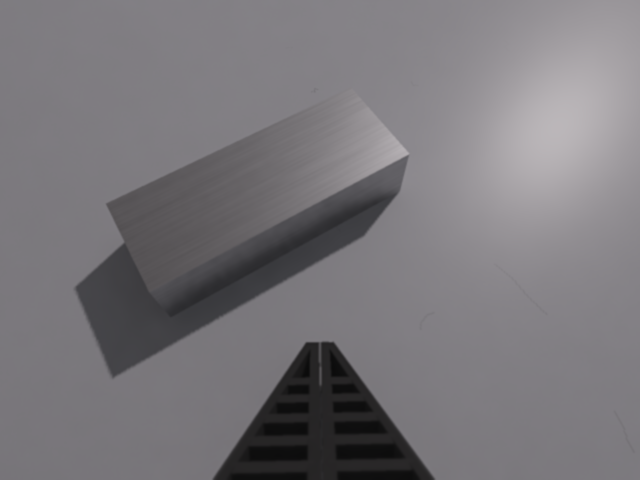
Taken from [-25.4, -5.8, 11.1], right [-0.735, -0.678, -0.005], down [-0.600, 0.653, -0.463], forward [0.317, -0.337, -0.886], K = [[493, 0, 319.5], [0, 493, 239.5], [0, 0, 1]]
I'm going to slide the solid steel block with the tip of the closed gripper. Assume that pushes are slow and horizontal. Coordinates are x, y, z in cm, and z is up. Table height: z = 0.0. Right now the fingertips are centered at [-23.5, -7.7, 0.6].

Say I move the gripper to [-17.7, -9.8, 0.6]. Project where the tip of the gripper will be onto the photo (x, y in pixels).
[211, 152]

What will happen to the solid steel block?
It slides, and turns clockwise by about 50° (seen from above).
